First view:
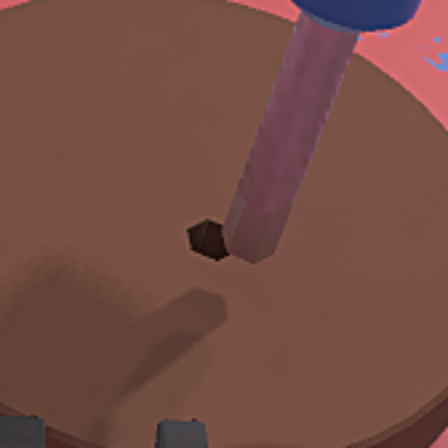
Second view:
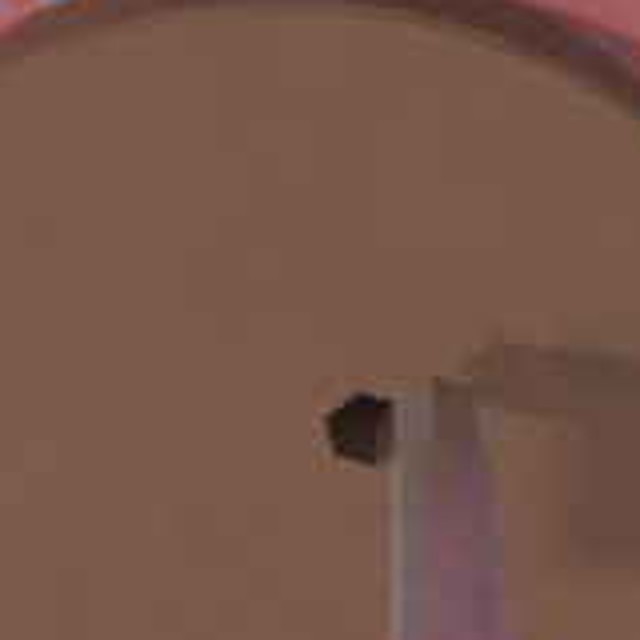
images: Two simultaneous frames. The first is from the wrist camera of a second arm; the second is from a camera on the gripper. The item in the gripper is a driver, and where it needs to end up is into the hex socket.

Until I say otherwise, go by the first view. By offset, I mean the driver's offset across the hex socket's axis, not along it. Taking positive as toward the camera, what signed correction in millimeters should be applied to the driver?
-8 mm
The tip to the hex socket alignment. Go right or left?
Left
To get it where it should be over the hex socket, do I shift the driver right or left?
left
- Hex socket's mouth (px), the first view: x=212, y=239
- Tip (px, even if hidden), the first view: x=246, y=244
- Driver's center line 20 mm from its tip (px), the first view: x=288, y=134
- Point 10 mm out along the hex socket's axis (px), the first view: x=224, y=188
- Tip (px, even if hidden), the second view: x=439, y=412
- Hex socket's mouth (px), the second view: x=367, y=430
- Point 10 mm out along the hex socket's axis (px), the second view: x=370, y=498
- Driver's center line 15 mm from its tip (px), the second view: x=444, y=513
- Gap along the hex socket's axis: 8 mm
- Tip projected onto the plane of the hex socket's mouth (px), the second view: x=432, y=358
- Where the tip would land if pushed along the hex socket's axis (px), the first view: x=236, y=288
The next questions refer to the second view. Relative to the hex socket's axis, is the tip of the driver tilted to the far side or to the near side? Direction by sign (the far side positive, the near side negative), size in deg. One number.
4
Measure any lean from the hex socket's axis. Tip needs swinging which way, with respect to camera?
Toward the camera.
